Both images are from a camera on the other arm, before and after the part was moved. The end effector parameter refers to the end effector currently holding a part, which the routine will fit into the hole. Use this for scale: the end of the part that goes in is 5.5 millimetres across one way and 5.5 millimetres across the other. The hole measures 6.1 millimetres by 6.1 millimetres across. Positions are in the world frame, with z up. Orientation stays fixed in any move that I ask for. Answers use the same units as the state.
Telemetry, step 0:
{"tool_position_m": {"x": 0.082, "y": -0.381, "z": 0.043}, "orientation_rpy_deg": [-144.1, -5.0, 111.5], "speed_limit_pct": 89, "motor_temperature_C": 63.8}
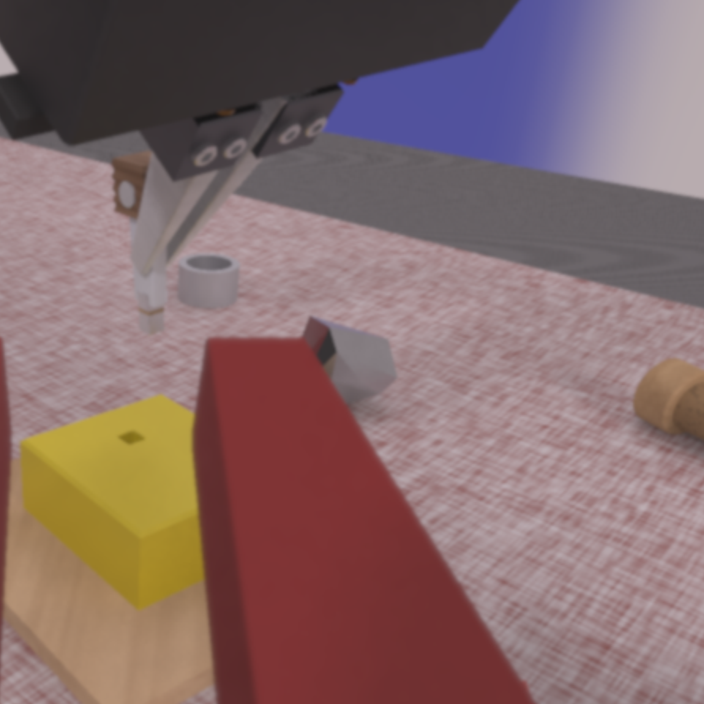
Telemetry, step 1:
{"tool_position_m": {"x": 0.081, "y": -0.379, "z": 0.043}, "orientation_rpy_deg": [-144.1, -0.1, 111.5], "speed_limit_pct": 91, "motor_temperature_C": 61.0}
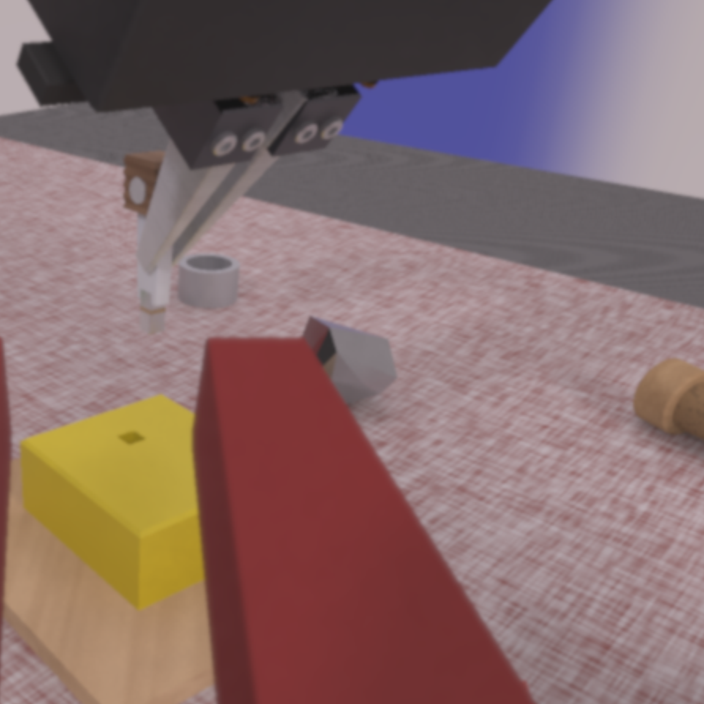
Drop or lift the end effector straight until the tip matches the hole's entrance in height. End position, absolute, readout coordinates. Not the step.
{"x": 0.081, "y": -0.379, "z": 0.014}
